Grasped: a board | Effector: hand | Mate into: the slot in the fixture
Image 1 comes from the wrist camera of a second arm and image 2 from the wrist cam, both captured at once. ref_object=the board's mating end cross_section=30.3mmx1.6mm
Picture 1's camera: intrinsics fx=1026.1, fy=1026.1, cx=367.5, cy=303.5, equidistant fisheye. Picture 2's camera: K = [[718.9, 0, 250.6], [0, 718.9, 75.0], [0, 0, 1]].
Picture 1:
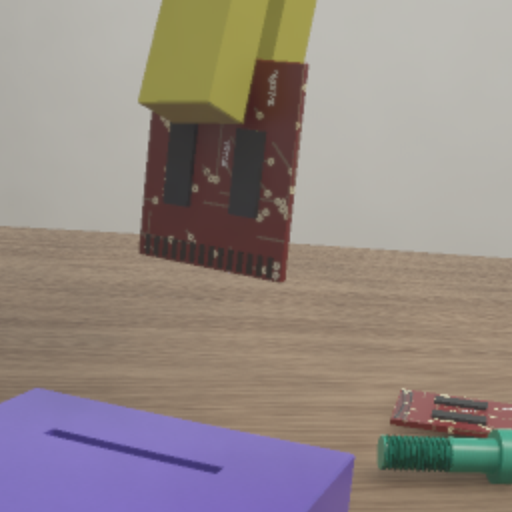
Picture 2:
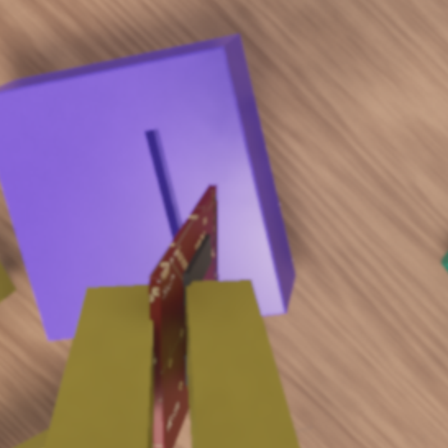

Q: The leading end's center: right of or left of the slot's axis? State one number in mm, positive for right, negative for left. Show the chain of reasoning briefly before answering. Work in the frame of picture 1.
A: Leading end at (208, 267), slot at (130, 450)
Gap along the axis ≈ 29.3 mm
Pushed straight in, it lands at (195, 428)
Its miss has a component of 62.9 px right
Scale that way ≈ 5.77 px/mm
Offset = 62.9 / 5.77 = 10.9 mm
Answer: 10.9
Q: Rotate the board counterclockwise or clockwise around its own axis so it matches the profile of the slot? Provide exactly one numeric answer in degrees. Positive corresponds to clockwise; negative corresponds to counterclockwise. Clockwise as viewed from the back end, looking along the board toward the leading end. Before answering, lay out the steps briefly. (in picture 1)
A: Across its leading end, its midline runs from (141, 253) to (282, 283)
Matched to the slot, that would run from (130, 255) to (291, 280)
So it's rolled about 13° clockwise
Answer: -13
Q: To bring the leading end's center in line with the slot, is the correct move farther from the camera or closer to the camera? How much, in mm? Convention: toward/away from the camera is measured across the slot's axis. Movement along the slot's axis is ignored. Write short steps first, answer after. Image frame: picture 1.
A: Picture 1: leading end at (208, 267), slot at (130, 450)
Picture 2: leading end at (214, 259), slot at (168, 195)
Let g be the gap along the axis, d the offset away from picture 1's camera, and s the offset to the right in picture 1
s ≈ 10.9 mm
In picture 1 it looks 32.2 mm out along the axis: 0.94 g + 0.34 d - 0.01 s = 32.2
In picture 2 it looks 4.1 mm out along the axis: 0.46 g - 0.85 d + 0.25 s = 4.1
Solving: g = 29.2 mm, d = 14.2 mm
Answer: Closer, 14.2 mm
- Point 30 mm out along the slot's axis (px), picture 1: (142, 272)
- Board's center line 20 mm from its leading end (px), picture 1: (219, 152)
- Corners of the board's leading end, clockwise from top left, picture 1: (138, 254), (144, 253), (285, 282), (280, 283)
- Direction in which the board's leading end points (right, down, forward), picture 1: [-0.12, 0.98, 0.18]
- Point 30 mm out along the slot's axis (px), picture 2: (123, 252)
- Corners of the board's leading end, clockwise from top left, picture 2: (209, 183), (217, 184), (219, 332), (211, 331)
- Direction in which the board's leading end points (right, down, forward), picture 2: [0.18, -0.21, 0.96]
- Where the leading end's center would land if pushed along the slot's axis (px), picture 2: (243, 201)
